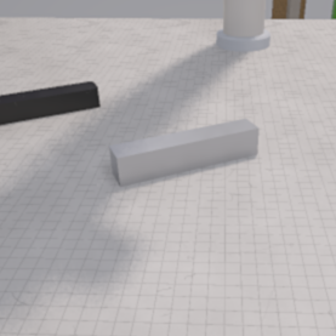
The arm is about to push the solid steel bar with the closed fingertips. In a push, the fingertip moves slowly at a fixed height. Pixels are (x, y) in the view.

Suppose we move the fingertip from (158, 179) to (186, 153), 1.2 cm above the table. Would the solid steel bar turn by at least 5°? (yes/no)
yes
